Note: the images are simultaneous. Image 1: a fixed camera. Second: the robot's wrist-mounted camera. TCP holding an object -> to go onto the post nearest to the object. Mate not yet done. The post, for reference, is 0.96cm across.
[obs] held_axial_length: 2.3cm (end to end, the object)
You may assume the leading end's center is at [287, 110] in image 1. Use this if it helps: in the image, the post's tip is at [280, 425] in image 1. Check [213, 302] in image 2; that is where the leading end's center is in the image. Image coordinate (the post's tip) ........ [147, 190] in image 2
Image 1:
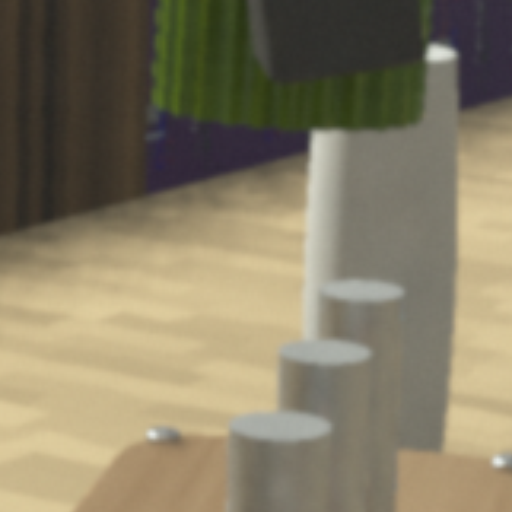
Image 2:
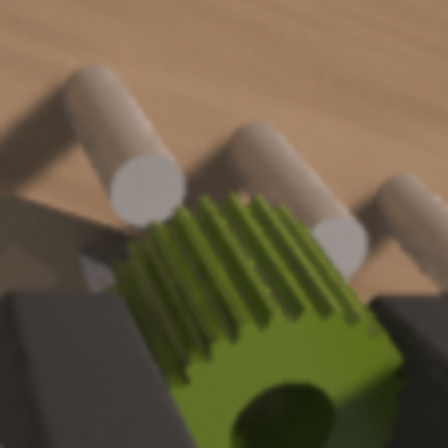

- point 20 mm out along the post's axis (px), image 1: [286, 215]
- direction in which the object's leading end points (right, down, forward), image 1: [-0.06, 0.99, 0.15]
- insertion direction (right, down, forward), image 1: [-0.02, 0.98, 0.17]
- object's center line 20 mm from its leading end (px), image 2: [272, 409]
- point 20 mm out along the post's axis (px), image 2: [188, 261]
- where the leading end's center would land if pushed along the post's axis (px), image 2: [148, 189]
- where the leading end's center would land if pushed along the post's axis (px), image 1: [278, 425]
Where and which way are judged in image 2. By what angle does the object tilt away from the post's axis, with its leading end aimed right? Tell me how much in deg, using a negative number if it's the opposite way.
-1
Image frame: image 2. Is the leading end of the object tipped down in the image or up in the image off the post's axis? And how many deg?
up, 2°
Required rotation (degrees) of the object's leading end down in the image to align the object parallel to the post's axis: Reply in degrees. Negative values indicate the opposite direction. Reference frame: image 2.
+2
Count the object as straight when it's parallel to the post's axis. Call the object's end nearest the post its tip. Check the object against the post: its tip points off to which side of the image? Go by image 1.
Left
